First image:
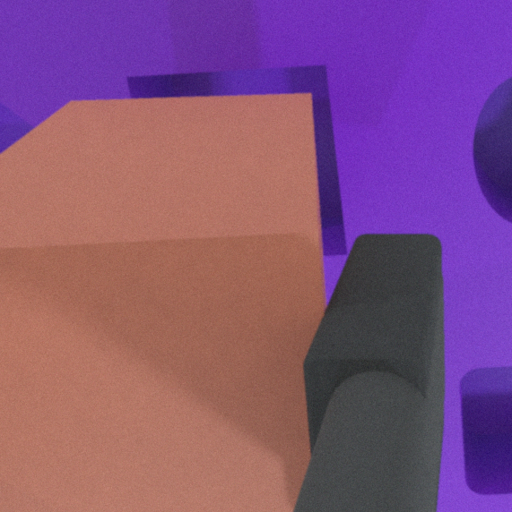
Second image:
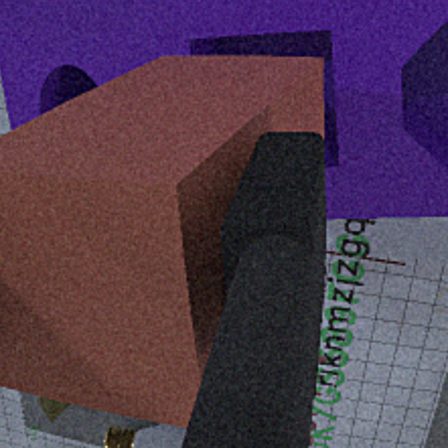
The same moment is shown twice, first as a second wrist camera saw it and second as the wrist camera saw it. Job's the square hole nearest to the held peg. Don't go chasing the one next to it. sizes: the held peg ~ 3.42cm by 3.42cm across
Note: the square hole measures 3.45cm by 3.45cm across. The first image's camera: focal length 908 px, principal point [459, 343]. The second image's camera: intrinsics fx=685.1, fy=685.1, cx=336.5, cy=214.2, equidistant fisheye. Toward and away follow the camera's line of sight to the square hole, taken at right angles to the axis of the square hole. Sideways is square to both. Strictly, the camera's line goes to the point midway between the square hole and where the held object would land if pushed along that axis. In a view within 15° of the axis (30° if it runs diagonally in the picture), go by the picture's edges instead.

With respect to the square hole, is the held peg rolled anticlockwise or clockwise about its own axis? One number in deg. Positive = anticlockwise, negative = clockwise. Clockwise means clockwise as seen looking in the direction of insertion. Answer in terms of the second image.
-3

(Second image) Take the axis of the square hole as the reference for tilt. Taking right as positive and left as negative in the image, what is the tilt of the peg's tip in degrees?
7°

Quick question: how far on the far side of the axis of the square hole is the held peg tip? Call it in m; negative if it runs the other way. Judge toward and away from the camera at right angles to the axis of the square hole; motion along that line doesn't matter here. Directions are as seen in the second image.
0.000

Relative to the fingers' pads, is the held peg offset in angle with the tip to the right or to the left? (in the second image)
right

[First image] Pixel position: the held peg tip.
[207, 210]

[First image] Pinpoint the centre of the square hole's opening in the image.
[241, 169]

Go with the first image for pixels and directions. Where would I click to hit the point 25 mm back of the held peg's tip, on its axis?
[189, 264]

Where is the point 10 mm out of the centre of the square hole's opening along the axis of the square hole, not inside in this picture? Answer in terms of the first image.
[229, 183]

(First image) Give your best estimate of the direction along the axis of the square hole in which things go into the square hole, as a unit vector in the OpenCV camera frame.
[-0.01, -0.42, 0.91]

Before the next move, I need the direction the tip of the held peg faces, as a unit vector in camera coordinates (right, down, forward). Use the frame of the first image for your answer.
[-0.15, -0.41, 0.90]

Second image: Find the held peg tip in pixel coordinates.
[244, 136]

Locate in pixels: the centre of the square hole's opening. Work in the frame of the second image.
[264, 103]

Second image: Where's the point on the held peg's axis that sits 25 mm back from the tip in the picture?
[198, 178]

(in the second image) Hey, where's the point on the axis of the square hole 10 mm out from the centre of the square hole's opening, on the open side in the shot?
[257, 115]

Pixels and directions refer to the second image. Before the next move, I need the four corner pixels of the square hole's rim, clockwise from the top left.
[189, 39], [331, 30], [339, 167], [205, 171]

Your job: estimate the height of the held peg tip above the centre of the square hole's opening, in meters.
0.026 m

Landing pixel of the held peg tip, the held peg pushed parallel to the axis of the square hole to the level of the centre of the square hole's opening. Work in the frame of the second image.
[264, 103]

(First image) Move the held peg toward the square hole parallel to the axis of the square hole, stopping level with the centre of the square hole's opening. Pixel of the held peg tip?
[241, 169]

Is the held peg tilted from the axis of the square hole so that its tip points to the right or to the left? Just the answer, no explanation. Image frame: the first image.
left

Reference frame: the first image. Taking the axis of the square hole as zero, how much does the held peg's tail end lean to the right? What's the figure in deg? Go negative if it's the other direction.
+8
